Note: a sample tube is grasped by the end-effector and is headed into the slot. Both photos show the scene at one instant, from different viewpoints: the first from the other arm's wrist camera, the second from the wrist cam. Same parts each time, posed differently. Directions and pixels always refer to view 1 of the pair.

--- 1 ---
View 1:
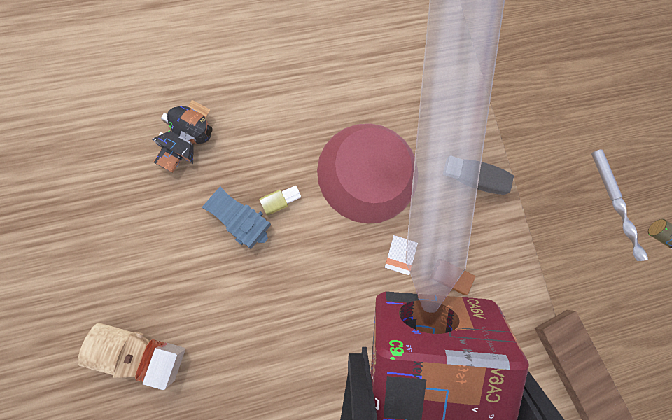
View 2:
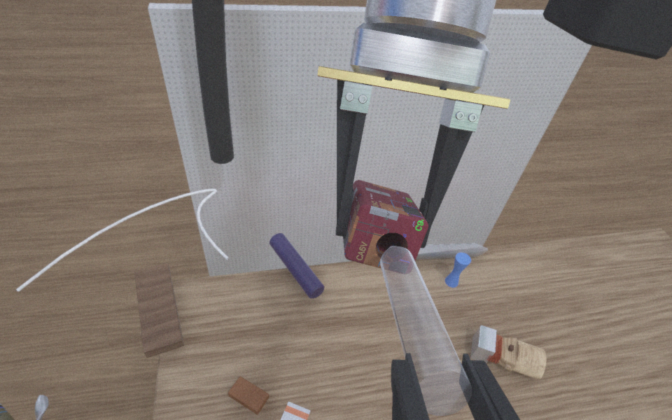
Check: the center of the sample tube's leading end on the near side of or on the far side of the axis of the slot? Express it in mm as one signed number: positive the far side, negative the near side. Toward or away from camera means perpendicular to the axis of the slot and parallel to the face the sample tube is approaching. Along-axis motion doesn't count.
0
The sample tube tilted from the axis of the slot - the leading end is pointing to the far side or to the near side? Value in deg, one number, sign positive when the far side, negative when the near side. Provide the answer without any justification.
0.0
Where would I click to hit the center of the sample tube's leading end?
(429, 308)
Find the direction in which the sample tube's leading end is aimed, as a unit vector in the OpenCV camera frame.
[-0.03, 0.95, 0.32]

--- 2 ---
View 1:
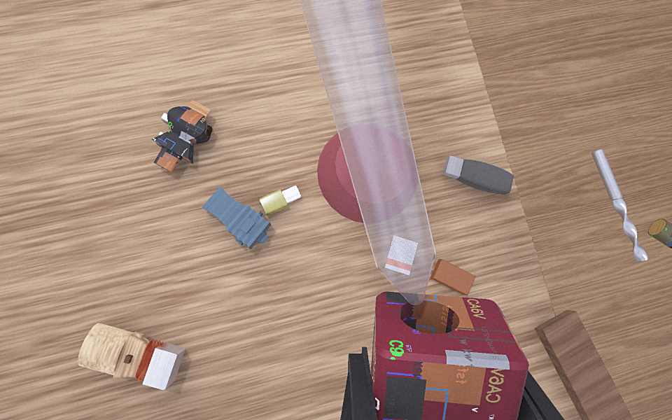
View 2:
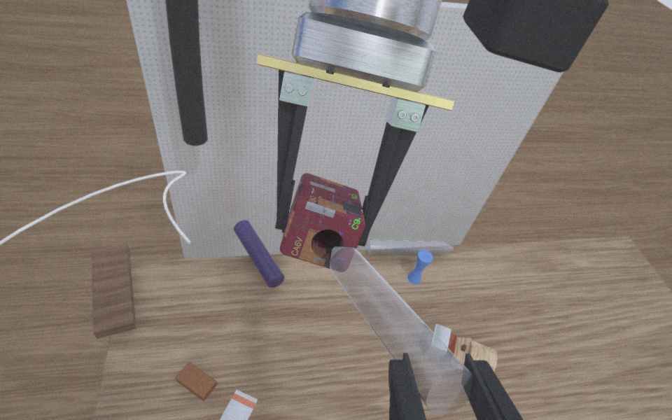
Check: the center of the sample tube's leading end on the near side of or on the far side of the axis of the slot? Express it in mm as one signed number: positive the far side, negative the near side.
-2
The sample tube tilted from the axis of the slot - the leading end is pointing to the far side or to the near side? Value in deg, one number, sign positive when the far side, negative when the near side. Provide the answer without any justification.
9.7
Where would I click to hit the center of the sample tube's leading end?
(416, 300)
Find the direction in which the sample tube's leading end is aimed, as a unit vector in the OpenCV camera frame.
[0.28, 0.88, 0.39]
